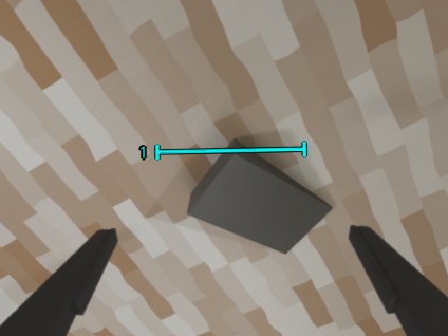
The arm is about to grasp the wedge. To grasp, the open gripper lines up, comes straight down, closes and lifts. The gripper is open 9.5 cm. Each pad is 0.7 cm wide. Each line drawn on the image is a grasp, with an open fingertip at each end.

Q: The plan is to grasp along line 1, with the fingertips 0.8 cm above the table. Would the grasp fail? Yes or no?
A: Yes
